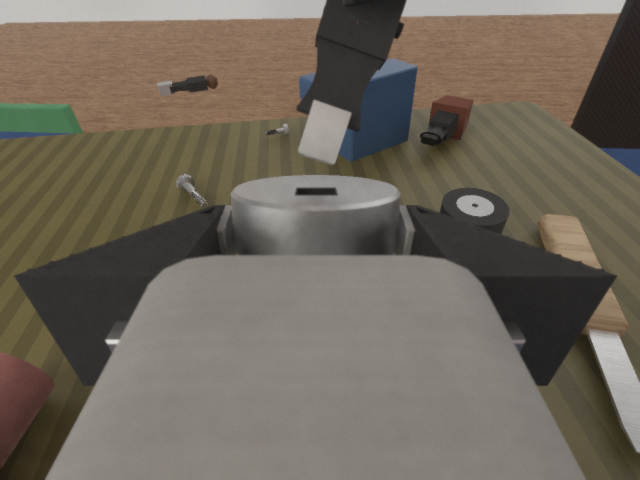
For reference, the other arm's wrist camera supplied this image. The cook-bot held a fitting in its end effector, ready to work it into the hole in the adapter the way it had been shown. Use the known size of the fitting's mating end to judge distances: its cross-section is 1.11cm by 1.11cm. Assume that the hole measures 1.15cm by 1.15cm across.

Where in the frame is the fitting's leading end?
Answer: (315, 159)
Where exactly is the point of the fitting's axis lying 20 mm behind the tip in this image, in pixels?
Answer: (337, 91)
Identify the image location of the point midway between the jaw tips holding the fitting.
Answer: (376, 6)
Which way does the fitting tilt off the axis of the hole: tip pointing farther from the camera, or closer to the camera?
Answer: Closer
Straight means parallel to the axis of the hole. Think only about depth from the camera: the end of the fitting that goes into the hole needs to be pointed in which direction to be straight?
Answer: Away from the camera
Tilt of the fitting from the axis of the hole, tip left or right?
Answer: Left
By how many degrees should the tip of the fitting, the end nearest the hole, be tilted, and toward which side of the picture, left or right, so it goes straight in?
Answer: 18° to the right
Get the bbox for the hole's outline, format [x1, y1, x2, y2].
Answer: [295, 187, 336, 195]
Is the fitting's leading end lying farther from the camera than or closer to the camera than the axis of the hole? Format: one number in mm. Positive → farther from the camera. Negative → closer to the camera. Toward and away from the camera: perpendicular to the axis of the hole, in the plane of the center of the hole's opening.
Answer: +3.0
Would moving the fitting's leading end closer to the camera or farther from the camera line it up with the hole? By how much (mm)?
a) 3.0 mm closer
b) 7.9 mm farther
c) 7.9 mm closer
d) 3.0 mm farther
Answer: a
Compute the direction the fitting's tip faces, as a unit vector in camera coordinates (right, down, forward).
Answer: [-0.31, 0.94, 0.15]
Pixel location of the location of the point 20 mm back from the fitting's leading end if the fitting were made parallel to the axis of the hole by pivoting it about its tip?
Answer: (315, 86)
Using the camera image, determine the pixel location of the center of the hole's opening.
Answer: (316, 191)
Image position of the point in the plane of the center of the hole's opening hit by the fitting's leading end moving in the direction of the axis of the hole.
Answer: (315, 189)
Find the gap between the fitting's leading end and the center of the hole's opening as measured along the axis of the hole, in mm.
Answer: 9.1
